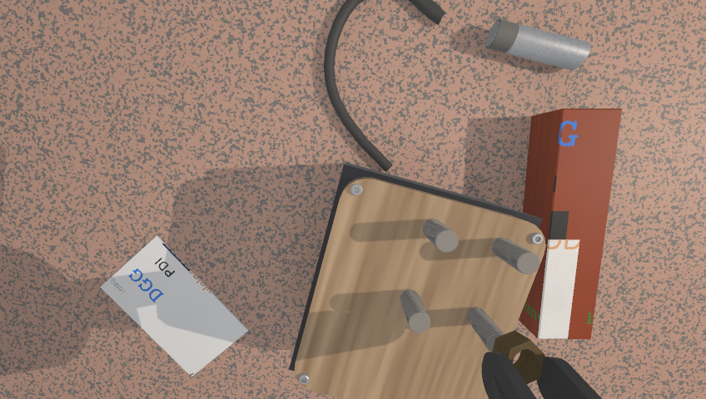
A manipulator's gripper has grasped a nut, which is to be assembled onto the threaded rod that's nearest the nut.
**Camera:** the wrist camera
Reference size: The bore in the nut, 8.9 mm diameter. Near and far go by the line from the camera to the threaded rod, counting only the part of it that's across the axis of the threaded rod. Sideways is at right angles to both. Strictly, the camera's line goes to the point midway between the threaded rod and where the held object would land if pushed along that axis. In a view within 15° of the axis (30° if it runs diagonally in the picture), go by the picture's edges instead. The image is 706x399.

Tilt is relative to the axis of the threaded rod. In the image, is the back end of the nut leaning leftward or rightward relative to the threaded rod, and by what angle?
Rightward, 14°

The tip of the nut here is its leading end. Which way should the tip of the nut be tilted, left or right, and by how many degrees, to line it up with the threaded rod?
Right, 14 degrees

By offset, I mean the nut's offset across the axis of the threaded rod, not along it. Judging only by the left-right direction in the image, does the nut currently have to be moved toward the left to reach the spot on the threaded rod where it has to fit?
Yes

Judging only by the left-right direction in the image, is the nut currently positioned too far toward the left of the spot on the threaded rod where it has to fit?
No

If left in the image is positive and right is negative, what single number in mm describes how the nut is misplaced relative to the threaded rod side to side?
-1.3 mm
